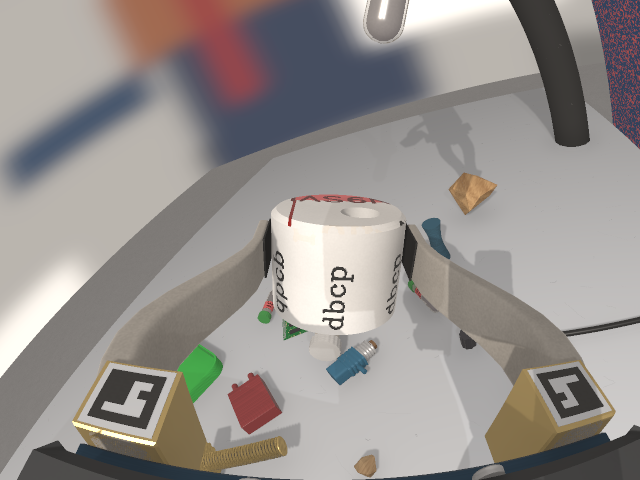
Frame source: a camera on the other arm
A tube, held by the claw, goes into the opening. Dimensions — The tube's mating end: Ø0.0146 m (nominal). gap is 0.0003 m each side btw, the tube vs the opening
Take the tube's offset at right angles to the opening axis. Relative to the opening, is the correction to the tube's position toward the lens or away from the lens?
Away from the lens
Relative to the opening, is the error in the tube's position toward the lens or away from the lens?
Toward the lens
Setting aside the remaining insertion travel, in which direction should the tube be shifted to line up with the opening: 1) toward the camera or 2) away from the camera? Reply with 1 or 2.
2
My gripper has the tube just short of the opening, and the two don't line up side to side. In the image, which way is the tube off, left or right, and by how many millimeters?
Right, 4 mm
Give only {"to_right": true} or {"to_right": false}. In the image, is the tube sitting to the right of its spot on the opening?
{"to_right": true}
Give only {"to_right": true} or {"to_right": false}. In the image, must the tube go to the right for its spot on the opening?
{"to_right": false}
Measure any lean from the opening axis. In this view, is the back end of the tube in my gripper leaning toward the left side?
No
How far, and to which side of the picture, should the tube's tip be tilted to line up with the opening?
9° to the right
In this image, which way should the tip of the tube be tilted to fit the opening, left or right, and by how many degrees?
Right, 9 degrees
